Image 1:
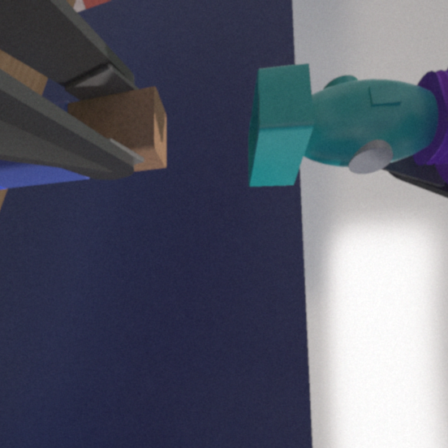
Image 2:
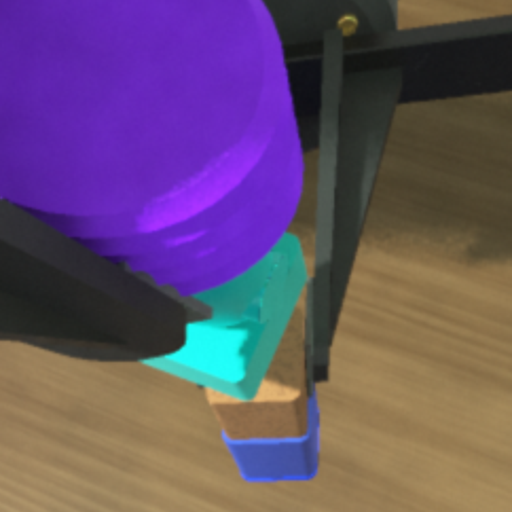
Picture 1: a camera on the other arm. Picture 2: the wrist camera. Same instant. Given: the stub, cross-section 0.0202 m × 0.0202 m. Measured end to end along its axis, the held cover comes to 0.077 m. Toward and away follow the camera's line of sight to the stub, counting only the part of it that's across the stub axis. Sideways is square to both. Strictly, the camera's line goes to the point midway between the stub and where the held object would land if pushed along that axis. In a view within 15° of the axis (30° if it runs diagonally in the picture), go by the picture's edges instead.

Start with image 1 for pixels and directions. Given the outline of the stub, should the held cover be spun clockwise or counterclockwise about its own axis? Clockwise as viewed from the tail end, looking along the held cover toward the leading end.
counterclockwise
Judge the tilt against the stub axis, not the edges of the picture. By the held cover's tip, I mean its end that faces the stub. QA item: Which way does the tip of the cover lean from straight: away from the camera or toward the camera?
The tip leans 2° toward the camera.
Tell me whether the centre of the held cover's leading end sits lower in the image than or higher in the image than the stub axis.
lower
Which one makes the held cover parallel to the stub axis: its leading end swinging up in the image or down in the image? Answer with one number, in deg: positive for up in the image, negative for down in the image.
-4
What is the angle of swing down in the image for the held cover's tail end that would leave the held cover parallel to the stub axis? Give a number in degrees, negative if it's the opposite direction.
-4
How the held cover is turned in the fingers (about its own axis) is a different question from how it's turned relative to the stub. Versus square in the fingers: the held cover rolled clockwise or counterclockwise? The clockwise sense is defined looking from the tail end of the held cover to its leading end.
clockwise
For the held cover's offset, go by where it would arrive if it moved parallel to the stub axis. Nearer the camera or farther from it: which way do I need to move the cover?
Nearer the camera.
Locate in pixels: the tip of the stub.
(160, 129)
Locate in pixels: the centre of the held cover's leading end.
(252, 131)
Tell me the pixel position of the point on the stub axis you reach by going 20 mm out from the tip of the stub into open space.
(222, 120)
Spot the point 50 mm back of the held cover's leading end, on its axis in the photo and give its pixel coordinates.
(440, 117)
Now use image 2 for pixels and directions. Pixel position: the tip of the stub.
(254, 355)
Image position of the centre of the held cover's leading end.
(217, 315)
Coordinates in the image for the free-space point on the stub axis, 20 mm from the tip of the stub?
(243, 318)
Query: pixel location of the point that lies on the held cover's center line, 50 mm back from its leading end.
(145, 187)
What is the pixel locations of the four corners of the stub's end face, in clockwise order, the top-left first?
(208, 312), (303, 306), (300, 400), (205, 403)
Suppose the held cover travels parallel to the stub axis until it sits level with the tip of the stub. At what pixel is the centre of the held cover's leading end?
(237, 369)
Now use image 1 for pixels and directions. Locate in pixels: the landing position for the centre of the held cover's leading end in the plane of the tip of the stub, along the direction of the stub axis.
(162, 143)
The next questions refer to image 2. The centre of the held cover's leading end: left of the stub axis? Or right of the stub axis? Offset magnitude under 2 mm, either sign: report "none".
left
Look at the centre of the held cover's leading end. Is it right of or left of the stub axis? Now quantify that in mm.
left, 4 mm
